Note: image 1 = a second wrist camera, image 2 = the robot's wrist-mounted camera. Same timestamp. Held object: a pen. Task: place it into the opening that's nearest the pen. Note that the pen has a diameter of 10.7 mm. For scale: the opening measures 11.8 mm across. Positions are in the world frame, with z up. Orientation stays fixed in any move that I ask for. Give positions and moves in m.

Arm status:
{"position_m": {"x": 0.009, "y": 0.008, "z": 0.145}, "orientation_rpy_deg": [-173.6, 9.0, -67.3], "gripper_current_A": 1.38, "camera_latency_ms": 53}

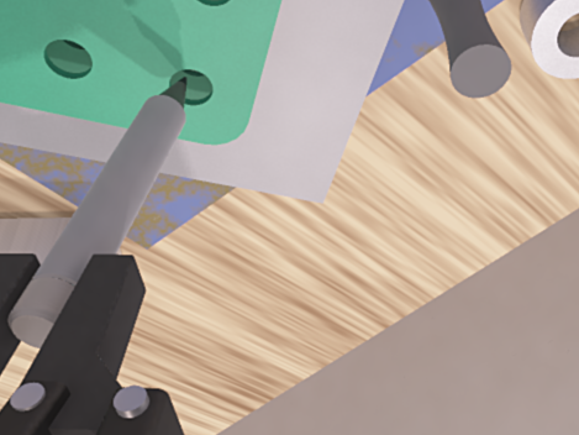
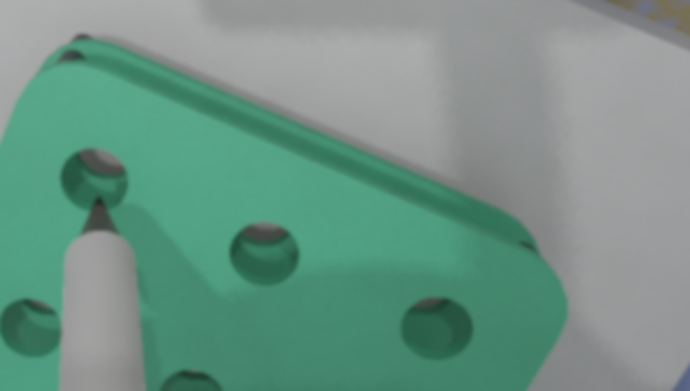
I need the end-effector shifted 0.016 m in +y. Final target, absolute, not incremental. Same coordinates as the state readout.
{"x": 0.009, "y": 0.024, "z": 0.145}
